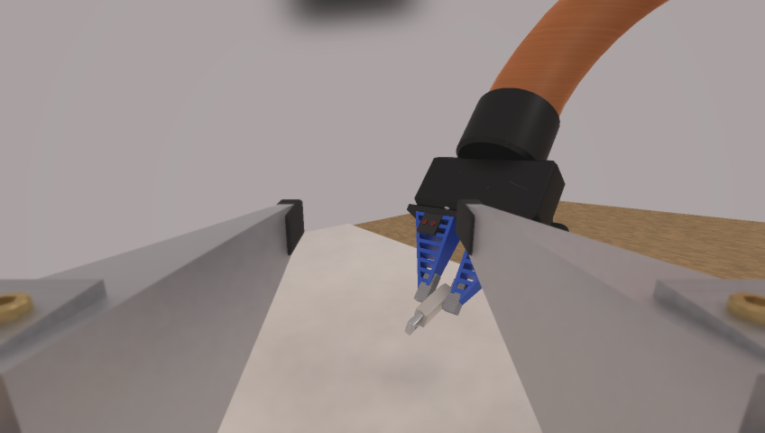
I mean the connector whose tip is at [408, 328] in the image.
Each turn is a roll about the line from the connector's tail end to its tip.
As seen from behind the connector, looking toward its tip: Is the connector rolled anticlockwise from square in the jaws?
Yes
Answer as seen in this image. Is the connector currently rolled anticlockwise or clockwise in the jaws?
Clockwise
